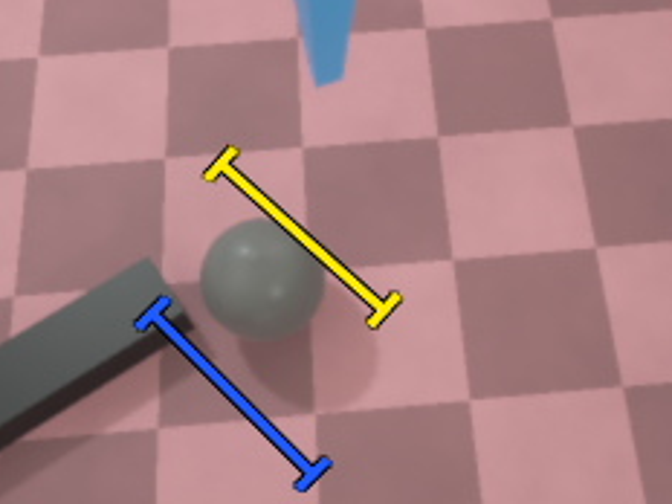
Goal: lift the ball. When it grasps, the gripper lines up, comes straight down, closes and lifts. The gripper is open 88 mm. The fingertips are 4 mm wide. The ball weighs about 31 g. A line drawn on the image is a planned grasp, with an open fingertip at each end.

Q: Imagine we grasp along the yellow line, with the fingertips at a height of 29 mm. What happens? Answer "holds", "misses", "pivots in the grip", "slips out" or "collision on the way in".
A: slips out
